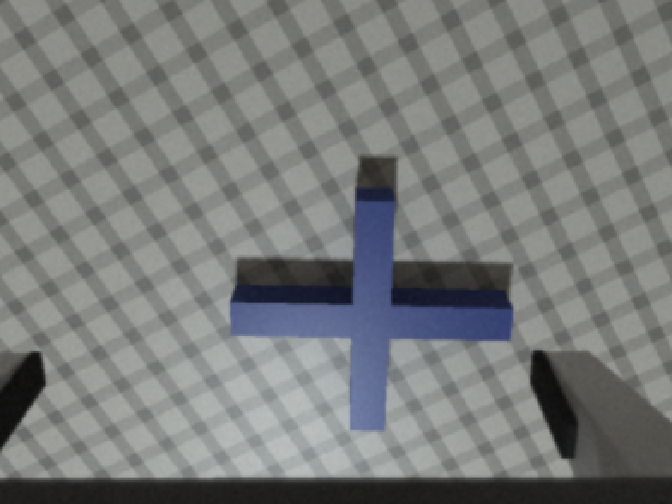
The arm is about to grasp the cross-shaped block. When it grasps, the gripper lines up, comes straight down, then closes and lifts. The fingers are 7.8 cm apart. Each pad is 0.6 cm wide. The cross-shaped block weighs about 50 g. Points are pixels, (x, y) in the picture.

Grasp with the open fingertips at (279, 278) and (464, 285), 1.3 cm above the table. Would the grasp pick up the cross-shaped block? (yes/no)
yes
